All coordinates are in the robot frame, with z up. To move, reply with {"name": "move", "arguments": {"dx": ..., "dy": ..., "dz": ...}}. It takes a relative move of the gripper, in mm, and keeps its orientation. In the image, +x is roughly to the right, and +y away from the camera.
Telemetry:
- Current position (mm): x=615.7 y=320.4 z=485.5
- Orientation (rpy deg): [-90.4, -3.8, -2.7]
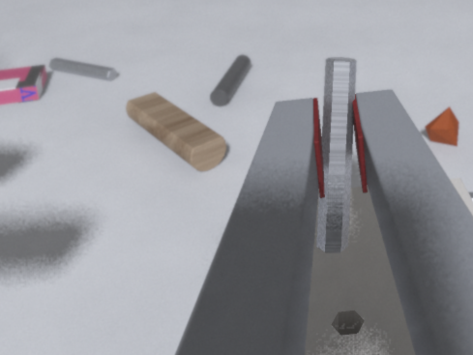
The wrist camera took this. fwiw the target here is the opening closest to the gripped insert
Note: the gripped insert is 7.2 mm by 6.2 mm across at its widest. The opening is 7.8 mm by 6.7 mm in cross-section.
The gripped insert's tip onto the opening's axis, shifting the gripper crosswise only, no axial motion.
{"name": "move", "arguments": {"dx": 3.0, "dy": -2.3, "dz": 0.0}}

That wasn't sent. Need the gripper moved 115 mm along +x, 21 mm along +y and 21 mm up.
{"name": "move", "arguments": {"dx": 115.0, "dy": 21.0, "dz": 21.0}}

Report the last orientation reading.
[-90.4, -3.8, -2.7]
